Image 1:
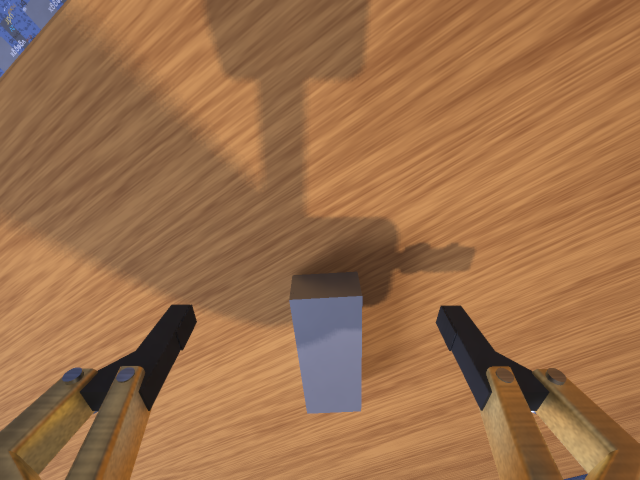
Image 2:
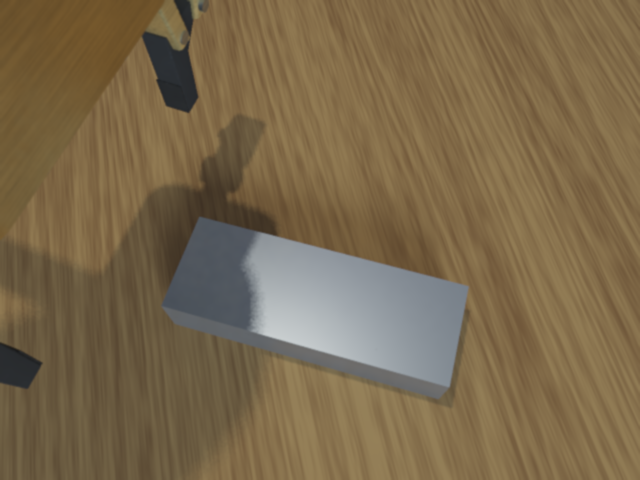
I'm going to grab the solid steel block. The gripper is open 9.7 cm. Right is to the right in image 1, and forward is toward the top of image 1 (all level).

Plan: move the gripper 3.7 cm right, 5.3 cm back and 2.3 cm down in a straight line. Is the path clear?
Yes
